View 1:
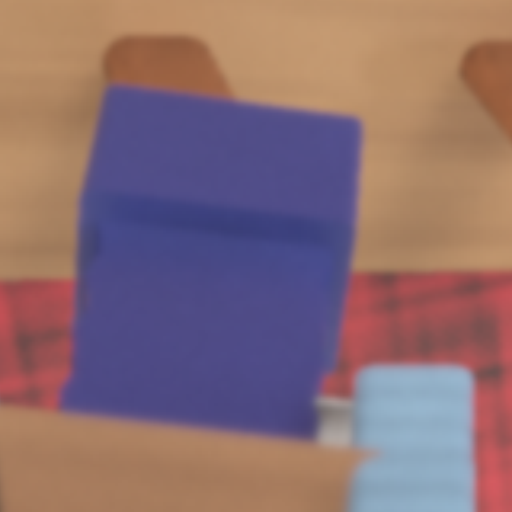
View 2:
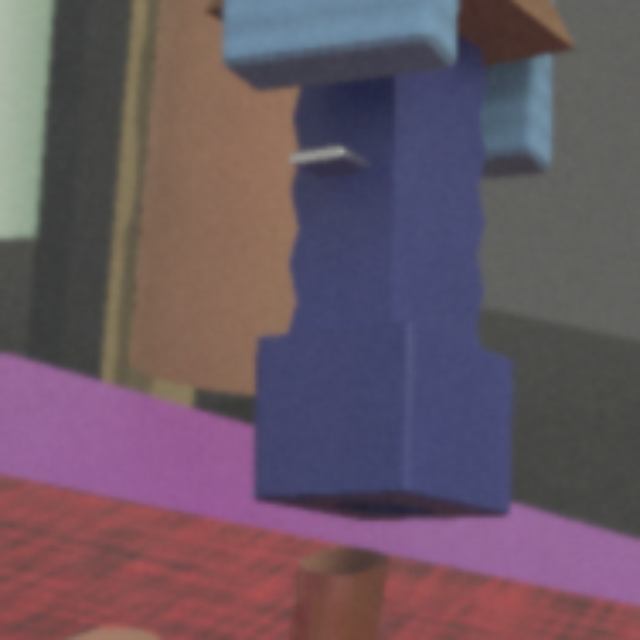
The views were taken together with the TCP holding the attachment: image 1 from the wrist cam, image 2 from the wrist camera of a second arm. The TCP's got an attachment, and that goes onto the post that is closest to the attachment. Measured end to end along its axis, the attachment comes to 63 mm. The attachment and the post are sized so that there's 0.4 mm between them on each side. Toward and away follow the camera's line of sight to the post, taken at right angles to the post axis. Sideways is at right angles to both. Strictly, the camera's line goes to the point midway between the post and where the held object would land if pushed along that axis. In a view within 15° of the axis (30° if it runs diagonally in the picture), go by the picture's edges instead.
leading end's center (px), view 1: (227, 176)
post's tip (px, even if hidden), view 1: (216, 186)
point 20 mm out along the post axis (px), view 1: (263, 286)
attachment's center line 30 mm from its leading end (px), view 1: (190, 425)
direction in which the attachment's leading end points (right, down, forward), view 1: [0.01, -0.66, 0.75]
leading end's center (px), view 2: (384, 508)
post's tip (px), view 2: (344, 560)
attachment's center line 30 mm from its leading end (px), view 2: (391, 176)
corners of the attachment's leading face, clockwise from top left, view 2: (247, 500), (408, 493), (514, 516), (363, 521)
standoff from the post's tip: 0.6 cm
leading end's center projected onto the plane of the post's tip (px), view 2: (376, 568)
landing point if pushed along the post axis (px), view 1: (215, 151)

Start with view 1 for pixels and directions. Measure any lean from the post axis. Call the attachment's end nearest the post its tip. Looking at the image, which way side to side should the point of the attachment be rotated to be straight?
Left

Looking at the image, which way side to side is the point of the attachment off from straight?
Right

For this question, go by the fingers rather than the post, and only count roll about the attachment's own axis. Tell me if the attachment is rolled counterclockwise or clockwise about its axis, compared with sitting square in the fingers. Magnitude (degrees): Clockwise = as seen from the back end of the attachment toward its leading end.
clockwise, 10°

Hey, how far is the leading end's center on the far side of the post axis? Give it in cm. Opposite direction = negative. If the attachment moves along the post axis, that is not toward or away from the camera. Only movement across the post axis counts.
-0.3

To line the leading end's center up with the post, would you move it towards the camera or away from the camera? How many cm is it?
away, 0.3 cm

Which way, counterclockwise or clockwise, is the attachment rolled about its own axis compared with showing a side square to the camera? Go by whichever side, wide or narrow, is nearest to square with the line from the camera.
counterclockwise

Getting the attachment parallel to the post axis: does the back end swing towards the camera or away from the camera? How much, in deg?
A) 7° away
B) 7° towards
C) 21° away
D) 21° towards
B

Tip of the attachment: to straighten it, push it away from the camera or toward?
Away

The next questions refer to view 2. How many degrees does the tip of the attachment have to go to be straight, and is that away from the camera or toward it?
20°, away from the camera

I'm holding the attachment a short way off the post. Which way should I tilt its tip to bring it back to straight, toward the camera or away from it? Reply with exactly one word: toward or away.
away

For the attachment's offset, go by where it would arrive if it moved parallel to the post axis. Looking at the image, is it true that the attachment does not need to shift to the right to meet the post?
Yes

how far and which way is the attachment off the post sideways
3 mm right

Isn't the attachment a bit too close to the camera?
Yes

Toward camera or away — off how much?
1 mm toward the camera.
